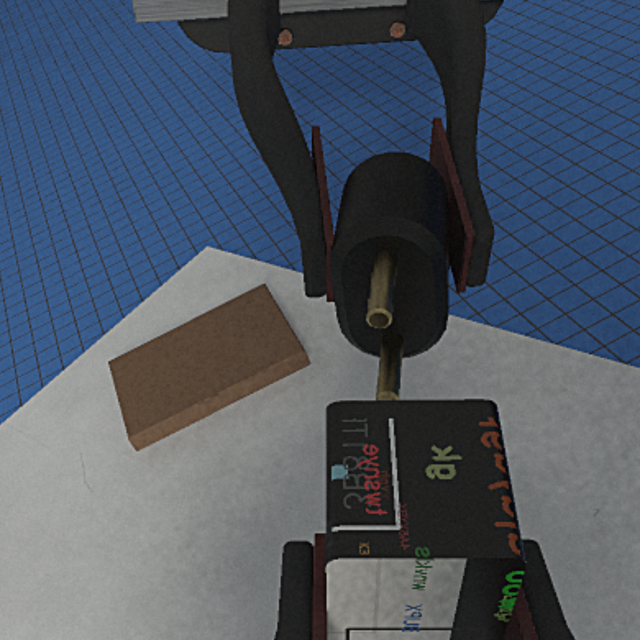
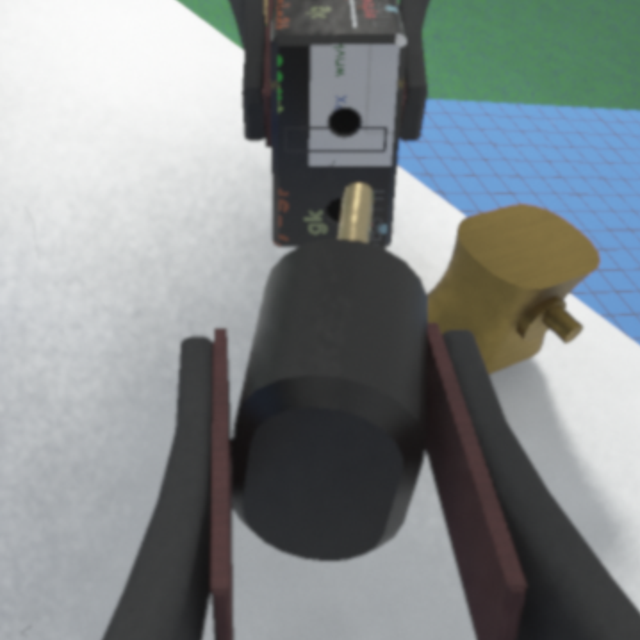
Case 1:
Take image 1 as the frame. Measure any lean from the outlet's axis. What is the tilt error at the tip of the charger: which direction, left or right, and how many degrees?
Left, 6.1°
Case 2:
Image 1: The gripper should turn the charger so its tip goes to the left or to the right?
So the tip goes to the right.
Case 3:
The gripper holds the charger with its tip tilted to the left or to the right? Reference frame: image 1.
The tip is tilted to the left.
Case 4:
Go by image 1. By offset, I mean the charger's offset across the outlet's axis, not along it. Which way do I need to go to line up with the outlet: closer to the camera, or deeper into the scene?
Deeper into the scene.
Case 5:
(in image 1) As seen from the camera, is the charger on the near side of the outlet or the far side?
near
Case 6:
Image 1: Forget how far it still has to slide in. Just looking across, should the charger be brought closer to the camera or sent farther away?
farther away
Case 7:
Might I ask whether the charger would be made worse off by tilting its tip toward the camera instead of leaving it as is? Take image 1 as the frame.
Yes
